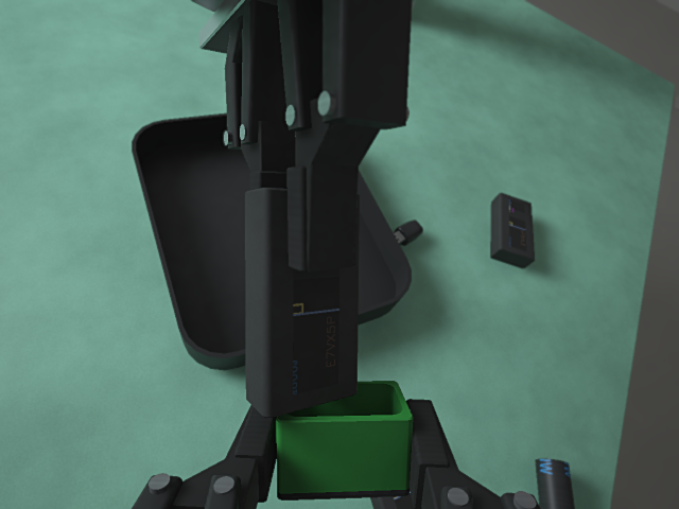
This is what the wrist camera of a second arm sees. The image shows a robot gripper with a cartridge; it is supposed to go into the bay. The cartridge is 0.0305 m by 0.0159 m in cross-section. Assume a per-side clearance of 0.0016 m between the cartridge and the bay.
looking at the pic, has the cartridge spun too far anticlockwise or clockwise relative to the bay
anticlockwise
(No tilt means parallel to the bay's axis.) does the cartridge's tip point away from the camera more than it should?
no
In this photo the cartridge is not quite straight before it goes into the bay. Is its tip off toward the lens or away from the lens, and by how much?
Toward the lens, 5°
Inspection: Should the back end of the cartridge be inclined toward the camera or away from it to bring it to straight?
The back end should be inclined 5° toward the camera.
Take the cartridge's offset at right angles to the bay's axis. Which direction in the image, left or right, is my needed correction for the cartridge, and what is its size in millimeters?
Right, 11.9 mm
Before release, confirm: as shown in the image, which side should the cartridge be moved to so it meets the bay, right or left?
Right
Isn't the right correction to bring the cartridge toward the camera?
No
